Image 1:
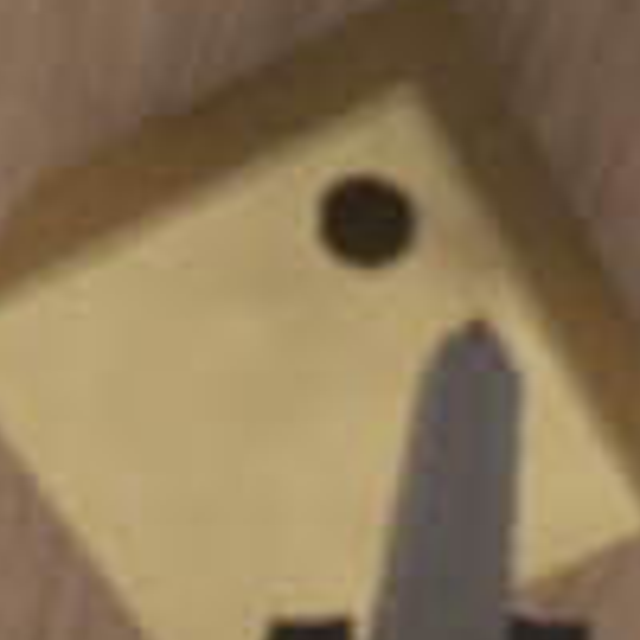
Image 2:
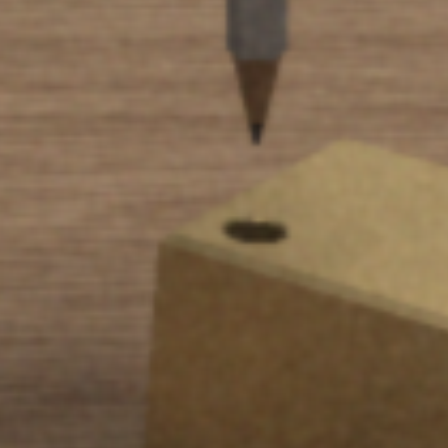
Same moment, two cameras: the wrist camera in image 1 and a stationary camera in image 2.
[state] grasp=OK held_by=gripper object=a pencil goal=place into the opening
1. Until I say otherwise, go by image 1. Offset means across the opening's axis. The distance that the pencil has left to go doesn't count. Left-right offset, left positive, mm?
-14.1 mm
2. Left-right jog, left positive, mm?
14.1 mm
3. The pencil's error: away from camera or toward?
Away from the camera.
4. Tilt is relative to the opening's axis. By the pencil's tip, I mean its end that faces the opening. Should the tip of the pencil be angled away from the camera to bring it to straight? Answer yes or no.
no
